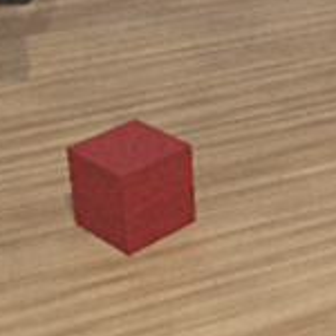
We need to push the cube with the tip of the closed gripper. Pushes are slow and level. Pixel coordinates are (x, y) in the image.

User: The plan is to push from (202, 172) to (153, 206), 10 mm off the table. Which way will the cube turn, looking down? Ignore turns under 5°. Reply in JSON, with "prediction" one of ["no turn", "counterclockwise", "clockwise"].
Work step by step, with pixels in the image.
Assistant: In the image, it goes mostly left.
The center of mass is at (132, 185). Projected to the push's height, it's at (134, 204).
The push's line passes below the center of mass.
Pushing left, below the center of mass, turns it clockwise.
Answer: {"prediction": "clockwise"}
